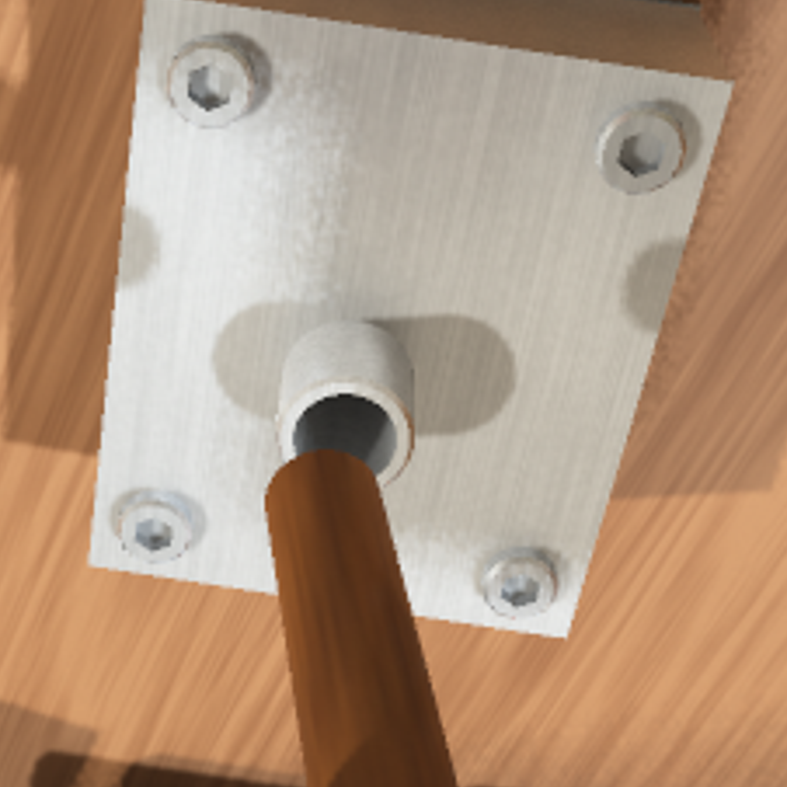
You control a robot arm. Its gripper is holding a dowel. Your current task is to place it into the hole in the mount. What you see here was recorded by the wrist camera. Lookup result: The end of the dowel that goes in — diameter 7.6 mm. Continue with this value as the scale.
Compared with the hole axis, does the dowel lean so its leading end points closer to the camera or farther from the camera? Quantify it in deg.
farther, 1.0°
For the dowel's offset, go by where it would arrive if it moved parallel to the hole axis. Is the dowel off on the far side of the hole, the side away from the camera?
No
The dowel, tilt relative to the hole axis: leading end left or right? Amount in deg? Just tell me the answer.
left, 7.8°
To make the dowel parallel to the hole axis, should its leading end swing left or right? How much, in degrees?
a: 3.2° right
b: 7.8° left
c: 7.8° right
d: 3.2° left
c
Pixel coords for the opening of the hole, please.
[344, 440]
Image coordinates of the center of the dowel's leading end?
[322, 500]
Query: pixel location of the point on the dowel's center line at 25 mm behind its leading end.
[370, 733]
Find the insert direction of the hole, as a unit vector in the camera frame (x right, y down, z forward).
[0.08, -0.57, 0.81]
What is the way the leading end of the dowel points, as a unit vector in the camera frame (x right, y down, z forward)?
[-0.05, -0.56, 0.83]
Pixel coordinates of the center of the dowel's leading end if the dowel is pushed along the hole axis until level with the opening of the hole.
[331, 365]
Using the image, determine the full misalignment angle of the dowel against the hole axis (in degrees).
7.9°
